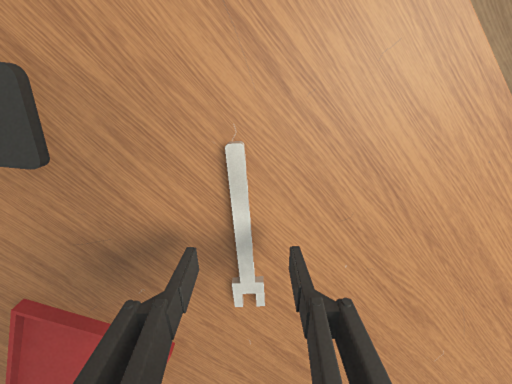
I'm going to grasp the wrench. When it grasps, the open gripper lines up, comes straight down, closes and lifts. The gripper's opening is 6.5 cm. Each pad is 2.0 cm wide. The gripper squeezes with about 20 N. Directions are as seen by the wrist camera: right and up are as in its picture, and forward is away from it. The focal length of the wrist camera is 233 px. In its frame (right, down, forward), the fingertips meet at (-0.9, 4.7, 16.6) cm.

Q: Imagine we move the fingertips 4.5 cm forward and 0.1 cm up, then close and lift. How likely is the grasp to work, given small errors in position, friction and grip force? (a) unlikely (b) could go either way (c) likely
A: c

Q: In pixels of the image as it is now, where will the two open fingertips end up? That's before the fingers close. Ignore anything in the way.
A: (210, 243) and (282, 242)

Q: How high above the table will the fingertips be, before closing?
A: 0.5 cm
